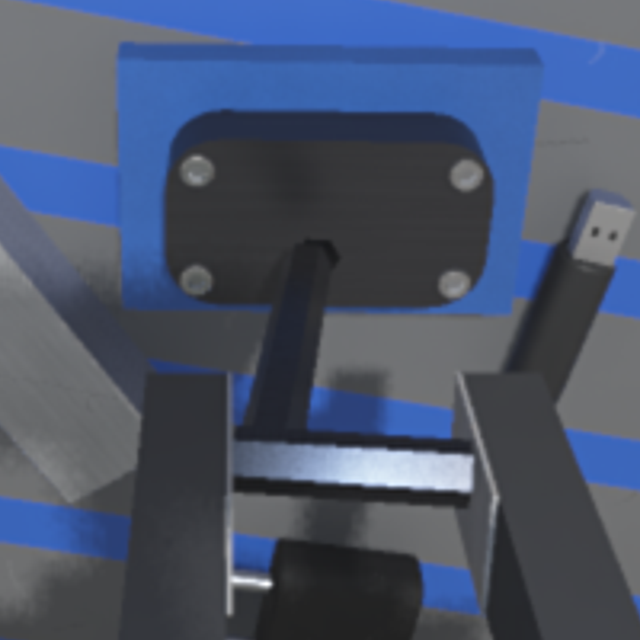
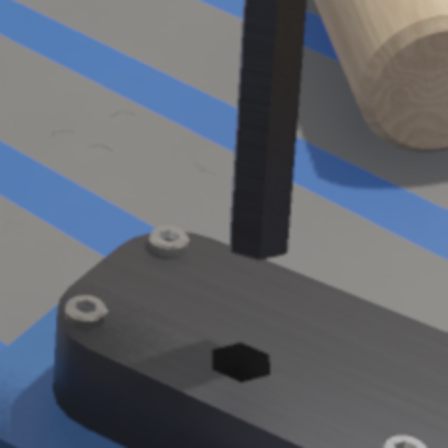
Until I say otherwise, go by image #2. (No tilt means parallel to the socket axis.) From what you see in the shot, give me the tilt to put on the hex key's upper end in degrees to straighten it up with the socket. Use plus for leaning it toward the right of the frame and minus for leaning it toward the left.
3.4°
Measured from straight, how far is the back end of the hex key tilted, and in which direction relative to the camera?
9.4°, away from the camera
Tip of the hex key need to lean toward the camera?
No
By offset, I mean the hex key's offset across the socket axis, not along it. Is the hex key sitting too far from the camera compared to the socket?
Yes
